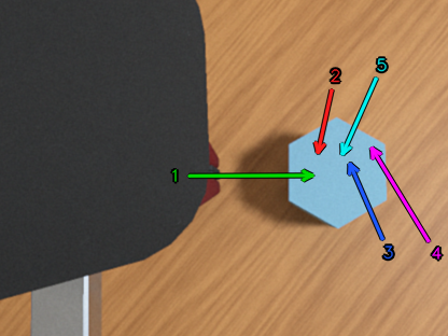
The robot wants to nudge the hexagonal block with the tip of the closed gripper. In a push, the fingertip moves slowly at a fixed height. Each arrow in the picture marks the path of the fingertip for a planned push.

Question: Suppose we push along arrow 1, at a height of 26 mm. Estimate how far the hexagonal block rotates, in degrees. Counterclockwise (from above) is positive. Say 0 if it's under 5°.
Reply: 0
